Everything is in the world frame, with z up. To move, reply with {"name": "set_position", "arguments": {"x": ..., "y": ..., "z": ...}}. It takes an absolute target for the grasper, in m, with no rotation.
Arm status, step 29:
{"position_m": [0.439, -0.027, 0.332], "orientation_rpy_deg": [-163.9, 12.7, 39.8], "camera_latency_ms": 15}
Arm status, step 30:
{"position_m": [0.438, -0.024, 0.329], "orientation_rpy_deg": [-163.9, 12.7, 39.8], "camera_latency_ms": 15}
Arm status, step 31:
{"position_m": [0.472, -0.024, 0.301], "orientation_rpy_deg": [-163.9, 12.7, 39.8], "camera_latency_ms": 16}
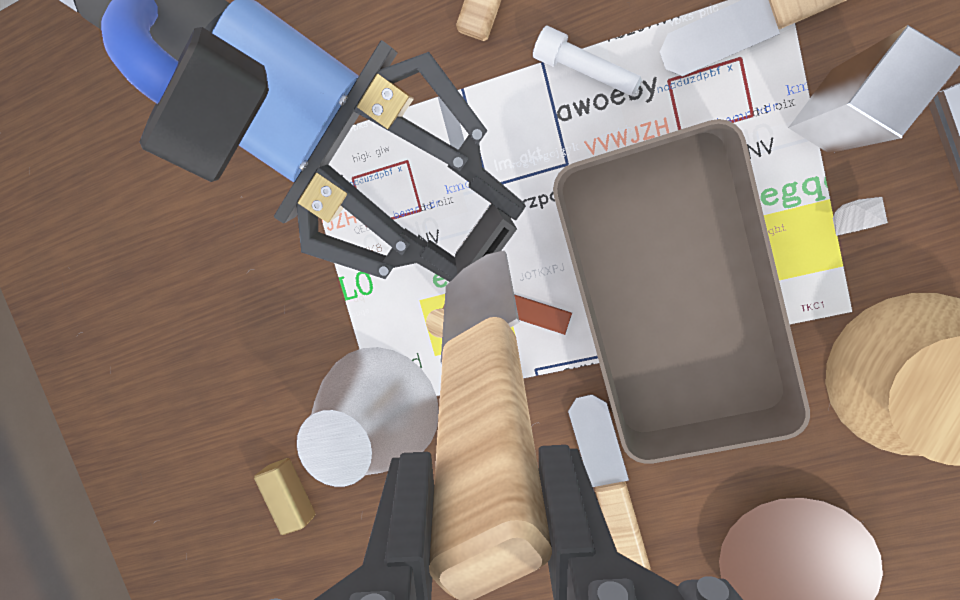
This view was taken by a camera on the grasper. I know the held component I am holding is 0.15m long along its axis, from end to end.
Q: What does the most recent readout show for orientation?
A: [-163.9, 12.7, 39.8]
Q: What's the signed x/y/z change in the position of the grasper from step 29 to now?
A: [0.033, 0.003, -0.031]
